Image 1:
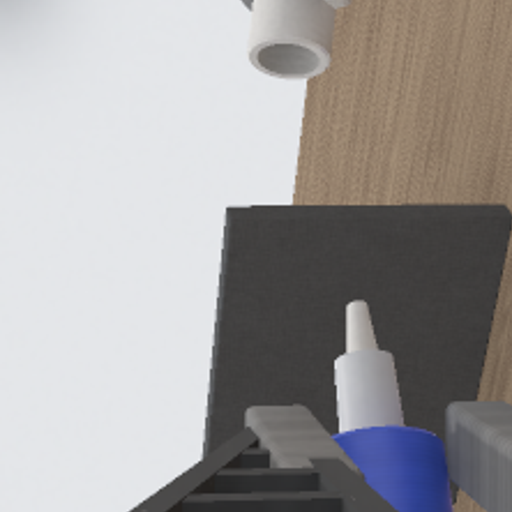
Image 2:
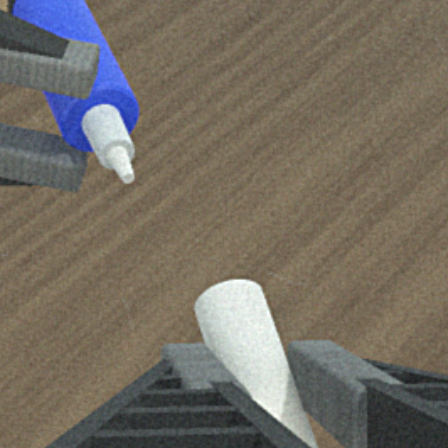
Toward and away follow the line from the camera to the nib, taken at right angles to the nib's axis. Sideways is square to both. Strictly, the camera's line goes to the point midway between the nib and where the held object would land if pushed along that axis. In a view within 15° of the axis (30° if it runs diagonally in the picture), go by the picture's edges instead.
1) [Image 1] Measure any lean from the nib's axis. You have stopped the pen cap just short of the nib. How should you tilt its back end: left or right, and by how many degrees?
Left, 10.9°

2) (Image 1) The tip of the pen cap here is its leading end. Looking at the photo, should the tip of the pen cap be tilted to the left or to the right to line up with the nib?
To the right.

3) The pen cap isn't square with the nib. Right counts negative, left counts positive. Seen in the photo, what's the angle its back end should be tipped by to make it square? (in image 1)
10.9°

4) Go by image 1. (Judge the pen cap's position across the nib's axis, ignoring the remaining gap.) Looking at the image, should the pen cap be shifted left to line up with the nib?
No

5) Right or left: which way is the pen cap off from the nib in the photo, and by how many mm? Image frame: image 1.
Left, 5 mm

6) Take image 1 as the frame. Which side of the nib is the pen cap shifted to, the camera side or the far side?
The far side, 3 mm.
